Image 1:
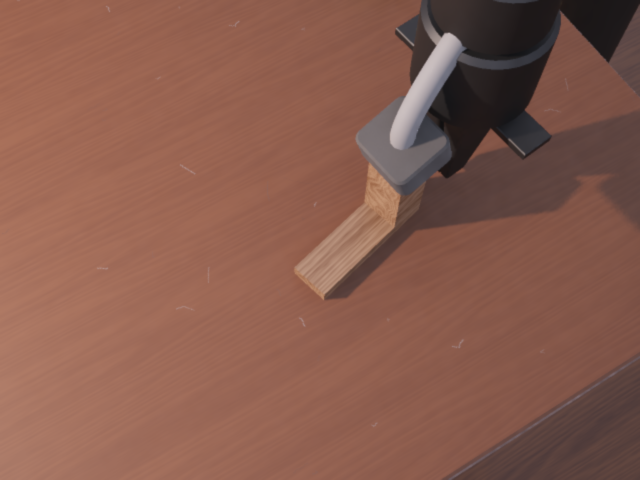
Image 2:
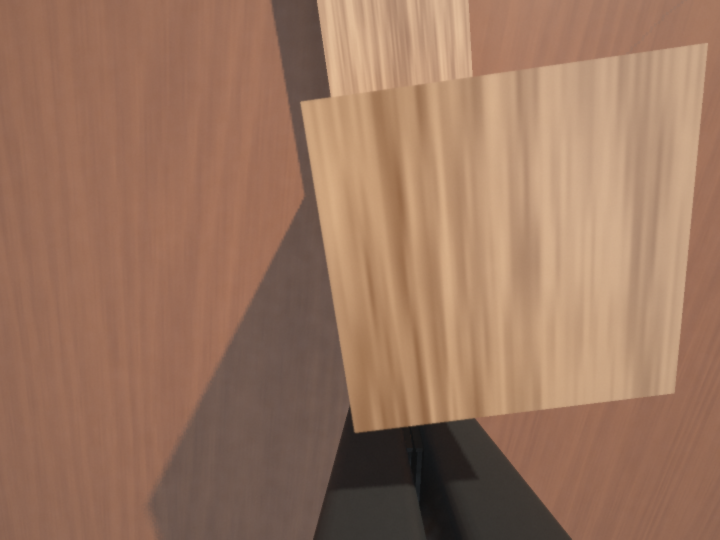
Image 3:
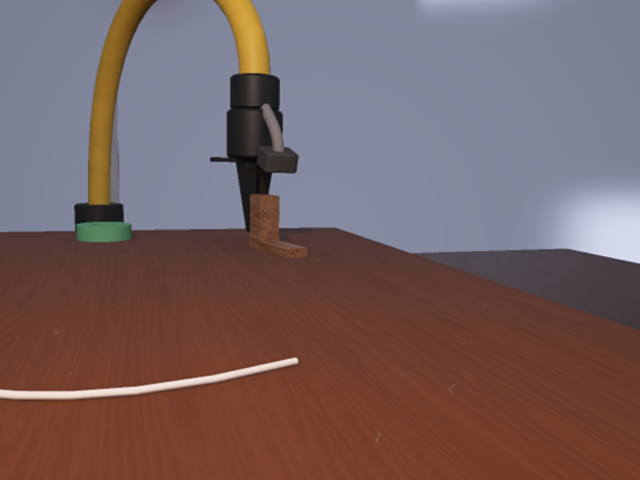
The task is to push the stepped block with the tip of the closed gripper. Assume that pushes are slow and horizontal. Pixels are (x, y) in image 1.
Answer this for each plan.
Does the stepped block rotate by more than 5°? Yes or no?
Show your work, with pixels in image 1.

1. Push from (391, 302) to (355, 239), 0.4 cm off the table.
Center of mass: (381, 204)
Looking along the push, its line passes 2.2 cm left of the center of mass.
Pushing on the left turns it clockwise.
Answer: Yes
